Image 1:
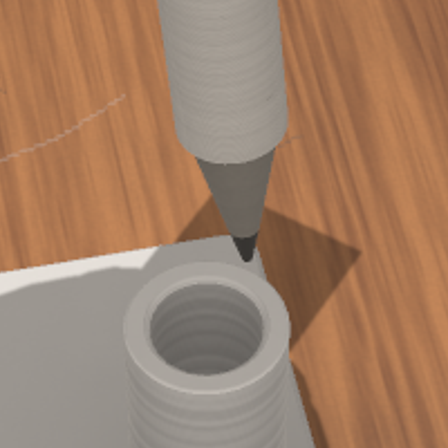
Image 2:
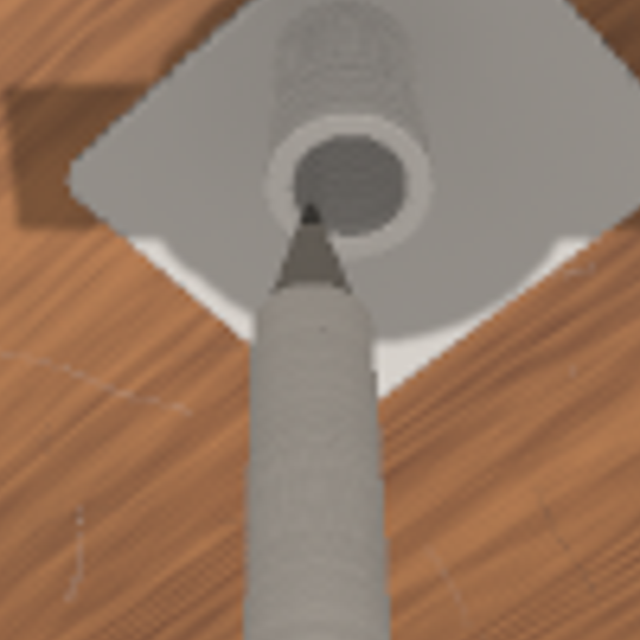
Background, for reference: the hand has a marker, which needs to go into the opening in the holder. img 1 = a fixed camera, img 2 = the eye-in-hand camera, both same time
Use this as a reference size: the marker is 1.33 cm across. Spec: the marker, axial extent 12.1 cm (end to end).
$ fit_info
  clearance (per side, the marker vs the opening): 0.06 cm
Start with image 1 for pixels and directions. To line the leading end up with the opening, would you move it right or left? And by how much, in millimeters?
Left, 5 mm
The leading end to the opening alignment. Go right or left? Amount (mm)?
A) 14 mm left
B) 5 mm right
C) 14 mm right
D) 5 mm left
D
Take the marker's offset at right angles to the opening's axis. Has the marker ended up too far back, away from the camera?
Yes
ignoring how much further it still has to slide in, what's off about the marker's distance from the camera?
it's too far
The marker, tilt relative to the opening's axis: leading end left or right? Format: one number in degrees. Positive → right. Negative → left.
5
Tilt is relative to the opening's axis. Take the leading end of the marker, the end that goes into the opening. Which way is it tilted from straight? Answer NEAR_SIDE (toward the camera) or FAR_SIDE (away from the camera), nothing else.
NEAR_SIDE
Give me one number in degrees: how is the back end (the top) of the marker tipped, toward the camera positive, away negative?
-2°
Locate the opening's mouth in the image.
(206, 324)
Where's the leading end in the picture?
(247, 258)
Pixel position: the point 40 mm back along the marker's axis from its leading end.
(220, 28)
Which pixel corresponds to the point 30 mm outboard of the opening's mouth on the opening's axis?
(204, 172)
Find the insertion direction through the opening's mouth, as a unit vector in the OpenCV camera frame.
[-0.03, 0.61, 0.79]
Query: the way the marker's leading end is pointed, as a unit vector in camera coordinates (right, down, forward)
[0.05, 0.64, 0.77]
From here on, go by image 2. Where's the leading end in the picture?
(310, 207)
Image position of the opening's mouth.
(350, 189)
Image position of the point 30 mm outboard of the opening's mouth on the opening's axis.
(355, 315)
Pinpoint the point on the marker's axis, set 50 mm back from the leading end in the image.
(315, 490)
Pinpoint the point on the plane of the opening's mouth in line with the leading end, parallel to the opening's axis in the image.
(310, 169)
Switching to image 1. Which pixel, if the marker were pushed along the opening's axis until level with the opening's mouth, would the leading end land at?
(246, 307)
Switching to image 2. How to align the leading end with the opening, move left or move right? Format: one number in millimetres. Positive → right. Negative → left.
5
